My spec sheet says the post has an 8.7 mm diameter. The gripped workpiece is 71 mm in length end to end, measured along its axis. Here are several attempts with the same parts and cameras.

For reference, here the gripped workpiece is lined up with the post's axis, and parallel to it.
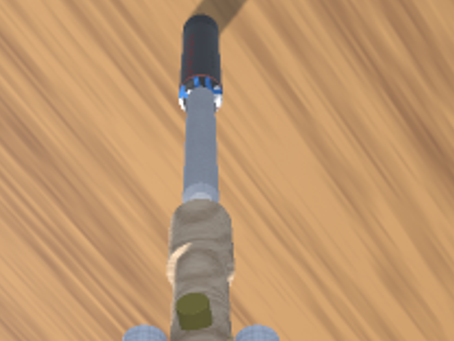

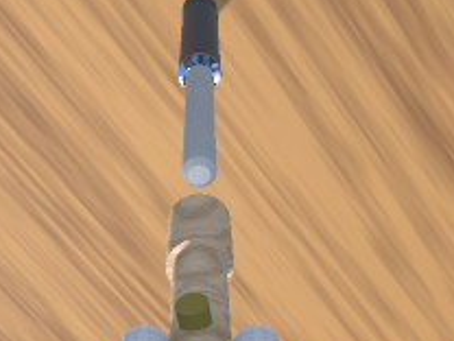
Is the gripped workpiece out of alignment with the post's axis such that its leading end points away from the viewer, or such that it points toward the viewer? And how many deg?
0.0 degrees

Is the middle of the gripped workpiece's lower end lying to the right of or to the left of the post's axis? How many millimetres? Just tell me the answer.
right, 0.1 mm

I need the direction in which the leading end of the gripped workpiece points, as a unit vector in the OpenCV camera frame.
[-0.01, -0.39, 0.92]

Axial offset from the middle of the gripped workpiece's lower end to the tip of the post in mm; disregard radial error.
20.6 mm

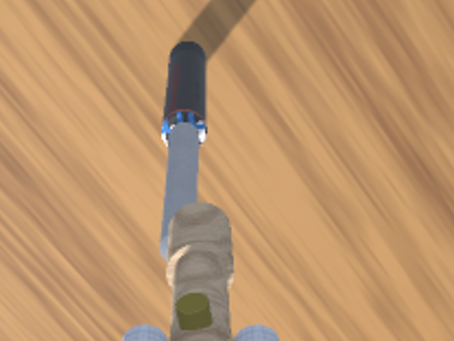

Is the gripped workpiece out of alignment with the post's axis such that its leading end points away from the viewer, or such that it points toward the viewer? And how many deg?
away, 1.0 degrees

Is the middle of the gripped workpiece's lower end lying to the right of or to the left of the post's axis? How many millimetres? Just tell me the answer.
right, 4.7 mm

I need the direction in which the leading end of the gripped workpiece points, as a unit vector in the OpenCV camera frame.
[0.00, -0.34, 0.94]

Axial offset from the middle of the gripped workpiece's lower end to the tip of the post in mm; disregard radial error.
1.0 mm

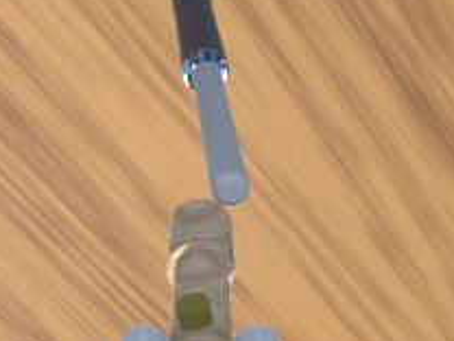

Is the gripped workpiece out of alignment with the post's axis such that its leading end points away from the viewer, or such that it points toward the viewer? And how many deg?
away, 4.4 degrees

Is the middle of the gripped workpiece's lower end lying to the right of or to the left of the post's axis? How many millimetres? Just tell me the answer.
left, 7.8 mm

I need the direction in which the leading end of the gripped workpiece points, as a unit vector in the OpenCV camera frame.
[0.00, -0.36, 0.93]

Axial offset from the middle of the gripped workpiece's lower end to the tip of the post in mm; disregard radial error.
1.8 mm

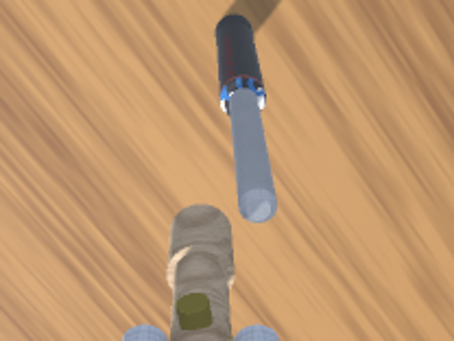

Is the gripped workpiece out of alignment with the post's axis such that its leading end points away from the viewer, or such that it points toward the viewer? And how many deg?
away, 1.5 degrees

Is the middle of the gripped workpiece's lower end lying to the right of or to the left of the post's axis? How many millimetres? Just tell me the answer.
left, 13.0 mm

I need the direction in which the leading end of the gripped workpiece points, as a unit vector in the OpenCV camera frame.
[0.00, -0.33, 0.94]

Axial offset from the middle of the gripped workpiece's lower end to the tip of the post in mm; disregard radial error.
0.3 mm
